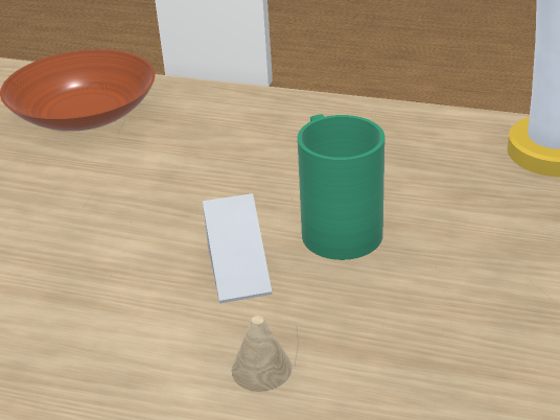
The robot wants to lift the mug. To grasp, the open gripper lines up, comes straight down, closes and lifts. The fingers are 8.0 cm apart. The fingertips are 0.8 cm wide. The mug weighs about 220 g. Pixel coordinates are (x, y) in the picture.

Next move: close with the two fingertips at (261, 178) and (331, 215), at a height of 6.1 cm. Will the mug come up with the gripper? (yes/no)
no
